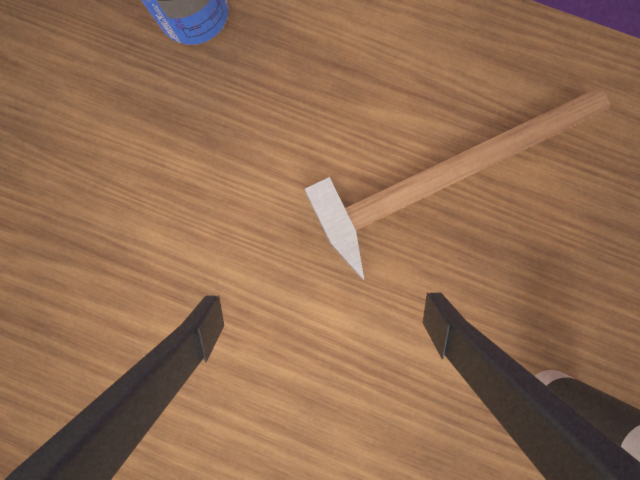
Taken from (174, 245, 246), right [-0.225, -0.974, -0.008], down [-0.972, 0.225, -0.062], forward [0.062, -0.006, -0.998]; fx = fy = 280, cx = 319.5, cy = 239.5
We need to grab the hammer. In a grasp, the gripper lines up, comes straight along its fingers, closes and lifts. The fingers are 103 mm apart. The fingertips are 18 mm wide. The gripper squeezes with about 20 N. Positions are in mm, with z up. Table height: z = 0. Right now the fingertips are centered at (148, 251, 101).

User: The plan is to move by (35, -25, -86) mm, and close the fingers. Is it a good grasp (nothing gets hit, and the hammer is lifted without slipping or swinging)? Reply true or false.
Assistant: true

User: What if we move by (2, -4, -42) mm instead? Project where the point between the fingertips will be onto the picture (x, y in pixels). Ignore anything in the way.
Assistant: (328, 293)

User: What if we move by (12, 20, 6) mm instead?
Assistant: (278, 297)
